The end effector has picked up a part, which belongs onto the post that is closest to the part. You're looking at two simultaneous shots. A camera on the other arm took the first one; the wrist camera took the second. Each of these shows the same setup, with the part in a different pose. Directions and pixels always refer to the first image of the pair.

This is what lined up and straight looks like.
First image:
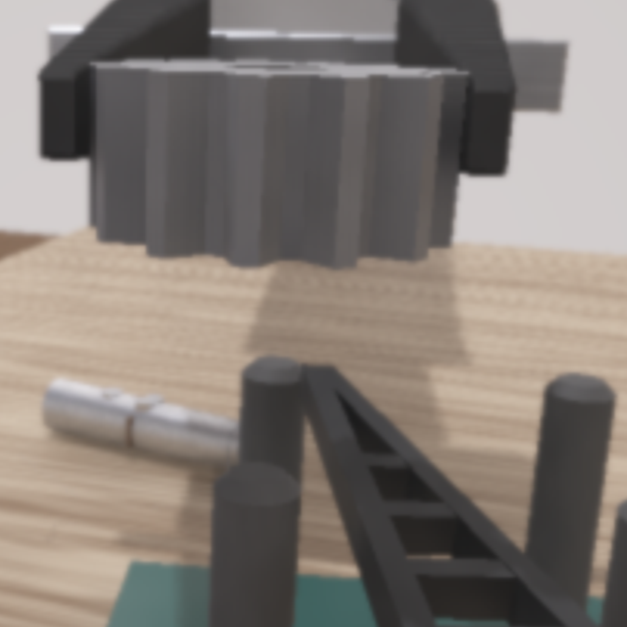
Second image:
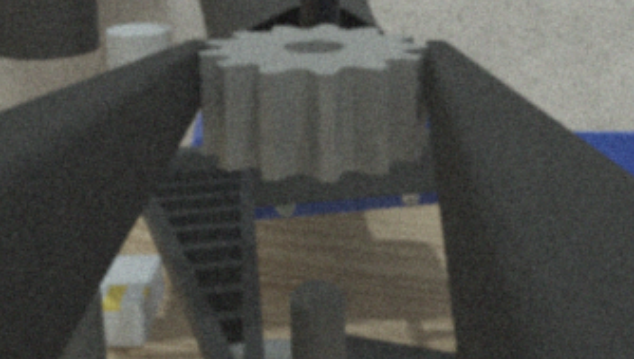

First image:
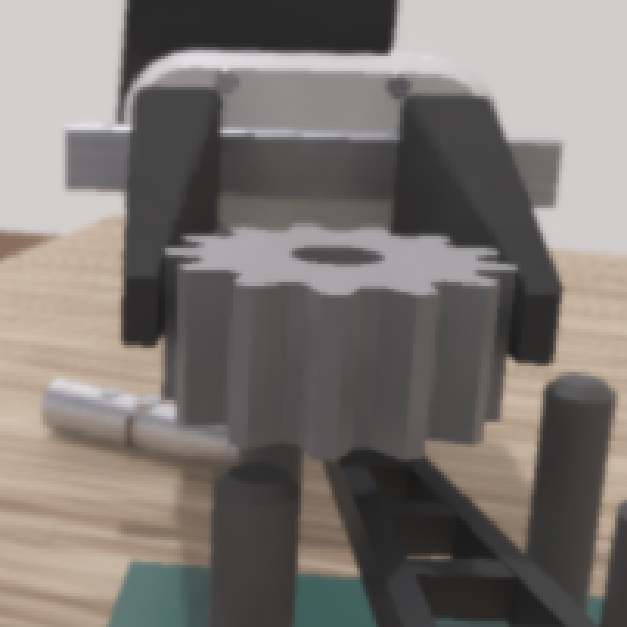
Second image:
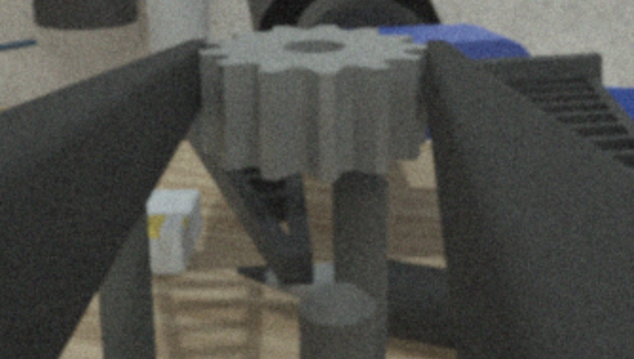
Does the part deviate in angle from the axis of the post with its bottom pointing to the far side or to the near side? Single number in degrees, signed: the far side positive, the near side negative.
0
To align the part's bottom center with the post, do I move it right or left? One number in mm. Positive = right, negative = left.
-7.0
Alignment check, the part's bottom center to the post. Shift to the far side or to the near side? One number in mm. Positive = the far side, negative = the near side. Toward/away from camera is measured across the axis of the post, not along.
-4.6
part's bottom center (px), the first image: (328, 400)
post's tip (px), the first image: (257, 473)
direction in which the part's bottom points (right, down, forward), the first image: [-0.02, 0.96, 0.29]

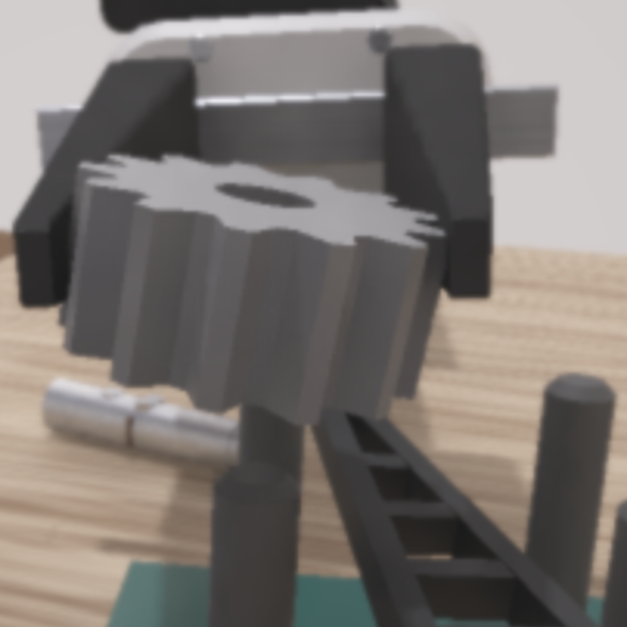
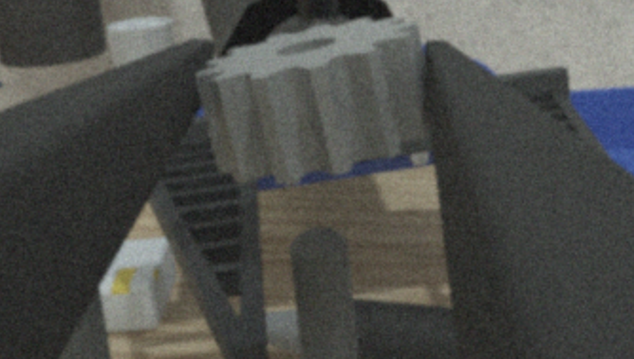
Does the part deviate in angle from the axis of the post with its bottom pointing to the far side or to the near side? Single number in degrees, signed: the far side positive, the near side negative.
2
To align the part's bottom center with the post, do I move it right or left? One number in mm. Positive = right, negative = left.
2.6
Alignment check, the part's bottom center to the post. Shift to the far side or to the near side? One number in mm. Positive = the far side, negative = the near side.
4.1
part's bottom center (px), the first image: (236, 352)
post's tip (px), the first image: (257, 473)
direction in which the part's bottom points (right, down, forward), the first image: [-0.16, 0.93, 0.32]

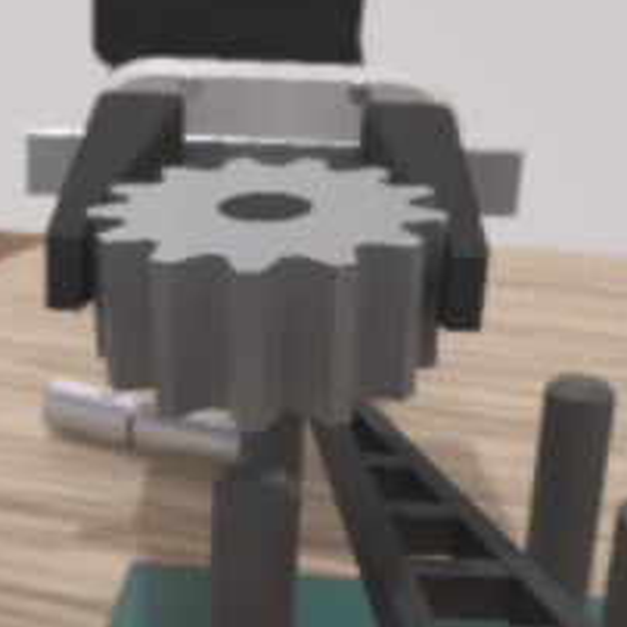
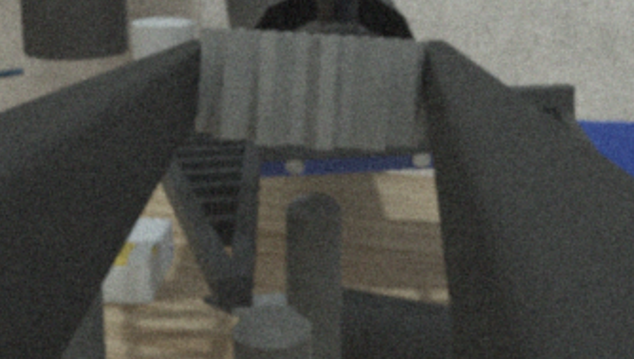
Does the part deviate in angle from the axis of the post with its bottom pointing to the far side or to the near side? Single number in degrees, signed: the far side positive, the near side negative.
9
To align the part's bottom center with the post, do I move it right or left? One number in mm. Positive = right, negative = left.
-0.2
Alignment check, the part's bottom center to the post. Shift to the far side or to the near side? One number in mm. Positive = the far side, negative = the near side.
-4.4
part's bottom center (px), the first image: (265, 349)
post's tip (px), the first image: (257, 473)
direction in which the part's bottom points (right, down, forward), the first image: [0.04, 0.90, 0.44]
